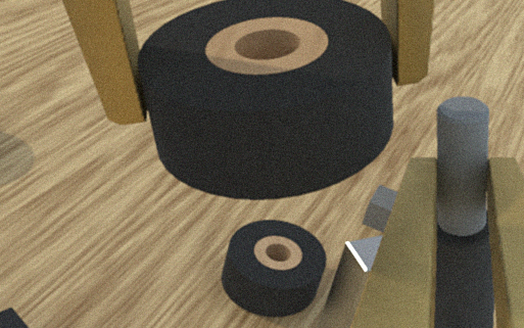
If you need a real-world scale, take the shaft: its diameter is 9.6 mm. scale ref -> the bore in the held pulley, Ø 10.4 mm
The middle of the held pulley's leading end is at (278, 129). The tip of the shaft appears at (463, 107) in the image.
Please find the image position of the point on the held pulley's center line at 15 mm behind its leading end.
(268, 52)
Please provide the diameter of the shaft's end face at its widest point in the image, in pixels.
45 px
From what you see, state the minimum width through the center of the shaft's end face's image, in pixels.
23 px
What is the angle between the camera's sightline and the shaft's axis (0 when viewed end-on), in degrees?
60°
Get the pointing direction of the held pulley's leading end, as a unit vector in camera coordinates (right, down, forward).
[-0.01, 0.85, 0.53]
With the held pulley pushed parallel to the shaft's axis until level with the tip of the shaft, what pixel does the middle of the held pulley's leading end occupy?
(278, 134)
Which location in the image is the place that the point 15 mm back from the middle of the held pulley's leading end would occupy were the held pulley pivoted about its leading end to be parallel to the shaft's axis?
(268, 50)
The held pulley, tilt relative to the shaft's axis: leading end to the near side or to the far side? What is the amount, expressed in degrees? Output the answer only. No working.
Far side, 2°
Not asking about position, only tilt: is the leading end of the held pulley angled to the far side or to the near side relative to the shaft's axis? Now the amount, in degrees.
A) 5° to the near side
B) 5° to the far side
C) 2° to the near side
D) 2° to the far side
D
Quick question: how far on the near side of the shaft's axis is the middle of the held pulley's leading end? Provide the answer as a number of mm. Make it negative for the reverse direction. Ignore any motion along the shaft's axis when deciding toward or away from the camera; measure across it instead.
5
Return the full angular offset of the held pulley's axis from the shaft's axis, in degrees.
2°
